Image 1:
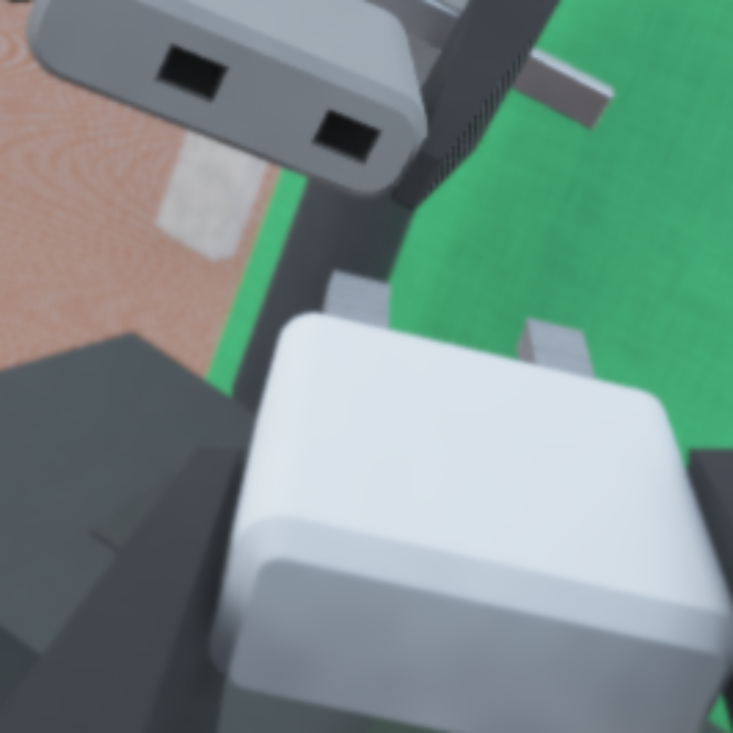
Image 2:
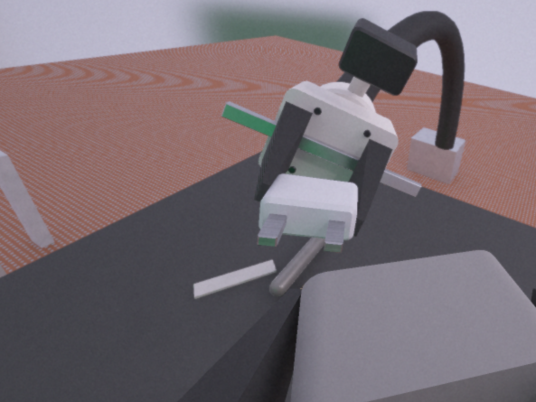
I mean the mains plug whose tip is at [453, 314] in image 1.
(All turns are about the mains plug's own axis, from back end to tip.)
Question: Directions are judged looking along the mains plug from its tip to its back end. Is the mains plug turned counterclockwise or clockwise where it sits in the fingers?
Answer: counterclockwise

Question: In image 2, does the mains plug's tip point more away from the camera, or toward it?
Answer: toward

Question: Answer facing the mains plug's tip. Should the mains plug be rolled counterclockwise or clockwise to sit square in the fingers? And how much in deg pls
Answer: 16° clockwise

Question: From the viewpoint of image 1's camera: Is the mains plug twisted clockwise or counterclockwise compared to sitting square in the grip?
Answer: clockwise
